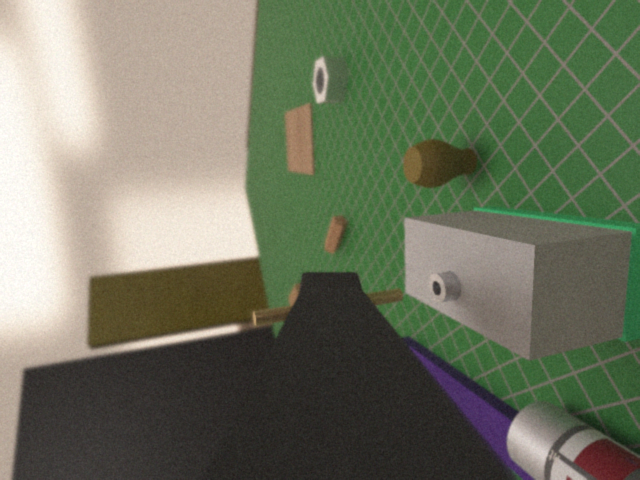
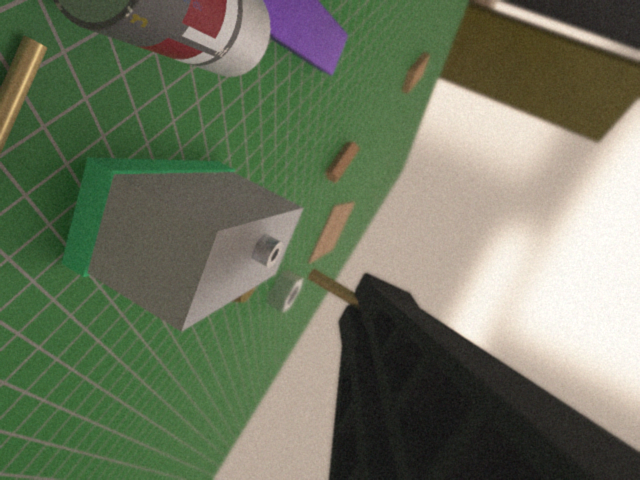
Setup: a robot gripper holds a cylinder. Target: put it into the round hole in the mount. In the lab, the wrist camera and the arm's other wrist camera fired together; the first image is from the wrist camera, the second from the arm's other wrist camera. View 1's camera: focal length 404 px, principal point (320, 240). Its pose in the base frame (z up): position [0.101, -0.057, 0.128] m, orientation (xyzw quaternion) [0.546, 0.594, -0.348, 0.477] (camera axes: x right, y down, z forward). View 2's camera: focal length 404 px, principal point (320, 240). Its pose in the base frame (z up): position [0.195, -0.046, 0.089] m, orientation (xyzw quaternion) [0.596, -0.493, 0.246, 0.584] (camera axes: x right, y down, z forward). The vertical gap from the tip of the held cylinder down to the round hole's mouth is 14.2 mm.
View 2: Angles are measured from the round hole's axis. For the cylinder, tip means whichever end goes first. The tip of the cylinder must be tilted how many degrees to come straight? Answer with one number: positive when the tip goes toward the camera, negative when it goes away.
+2°
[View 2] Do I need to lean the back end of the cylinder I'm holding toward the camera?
No.
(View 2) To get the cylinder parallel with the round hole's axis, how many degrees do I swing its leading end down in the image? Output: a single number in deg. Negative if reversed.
2
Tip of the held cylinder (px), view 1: (399, 294)
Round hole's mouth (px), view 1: (436, 288)
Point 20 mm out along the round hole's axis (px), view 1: (383, 297)
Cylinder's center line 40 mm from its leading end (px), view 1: (283, 314)
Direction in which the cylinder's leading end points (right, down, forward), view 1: [0.93, -0.09, 0.36]
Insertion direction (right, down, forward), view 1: [0.95, -0.11, 0.30]
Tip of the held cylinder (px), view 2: (311, 273)
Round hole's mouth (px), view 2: (274, 254)
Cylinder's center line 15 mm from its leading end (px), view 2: (349, 296)
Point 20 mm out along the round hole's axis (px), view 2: (325, 282)
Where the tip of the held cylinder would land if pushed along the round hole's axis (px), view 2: (275, 254)
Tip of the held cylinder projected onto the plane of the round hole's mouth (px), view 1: (436, 288)
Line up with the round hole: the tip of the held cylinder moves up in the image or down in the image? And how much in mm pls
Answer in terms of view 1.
Up, 0.1 mm
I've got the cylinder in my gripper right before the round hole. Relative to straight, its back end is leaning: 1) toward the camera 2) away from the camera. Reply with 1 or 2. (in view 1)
1
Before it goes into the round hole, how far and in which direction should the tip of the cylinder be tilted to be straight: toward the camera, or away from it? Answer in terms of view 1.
3° toward the camera
